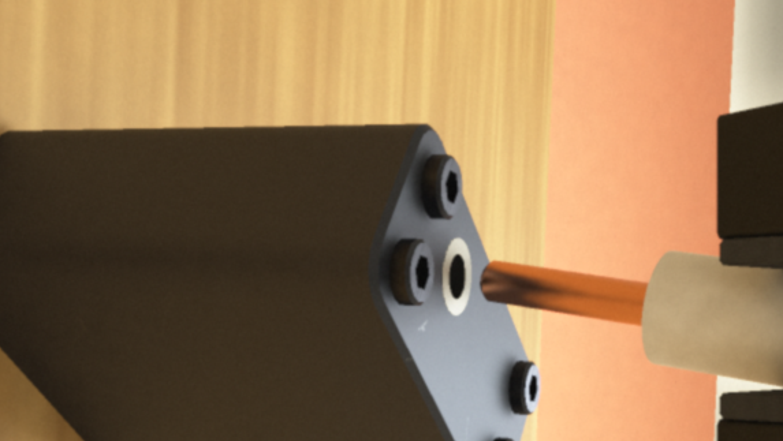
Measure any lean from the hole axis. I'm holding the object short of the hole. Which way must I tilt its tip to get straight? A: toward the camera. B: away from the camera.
A
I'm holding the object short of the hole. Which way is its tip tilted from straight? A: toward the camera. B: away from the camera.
B
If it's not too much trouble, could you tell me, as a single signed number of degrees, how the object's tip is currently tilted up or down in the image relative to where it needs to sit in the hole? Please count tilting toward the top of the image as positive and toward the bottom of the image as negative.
+6°
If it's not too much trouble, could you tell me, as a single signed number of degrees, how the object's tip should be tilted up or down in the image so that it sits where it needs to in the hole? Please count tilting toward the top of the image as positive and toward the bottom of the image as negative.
-6°
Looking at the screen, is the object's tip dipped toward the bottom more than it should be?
No
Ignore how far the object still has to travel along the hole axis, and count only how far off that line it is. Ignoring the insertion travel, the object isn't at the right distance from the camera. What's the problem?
It's too far from the camera.
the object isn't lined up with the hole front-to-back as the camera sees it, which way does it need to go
forward, toward the camera
